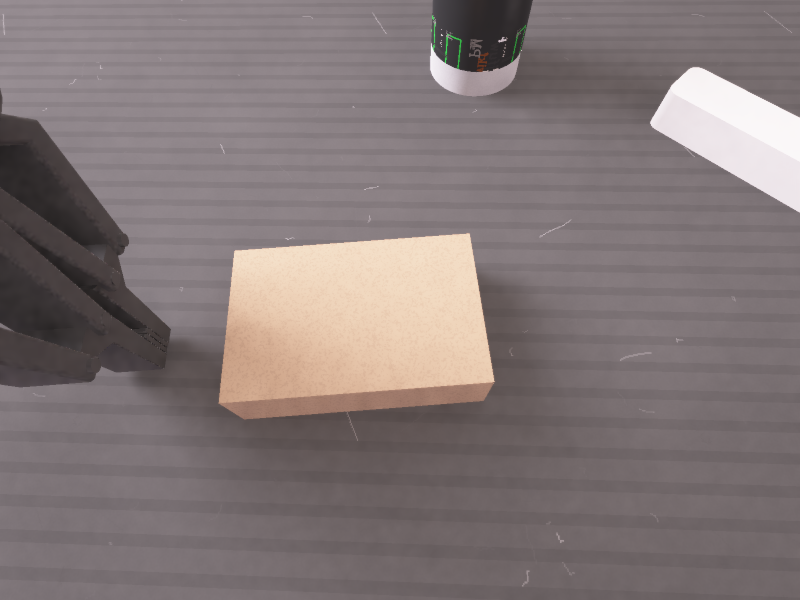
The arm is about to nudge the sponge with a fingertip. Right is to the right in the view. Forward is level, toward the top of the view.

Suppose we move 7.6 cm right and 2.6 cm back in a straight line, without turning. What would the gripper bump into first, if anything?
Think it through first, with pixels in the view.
Path of the gripper's tip: [143, 350] to [325, 412]
Height above the table: 0.4 cm to 0.4 cm
After 3.4 cm, a finger hits the sponge at [224, 345].
Answer: The sponge
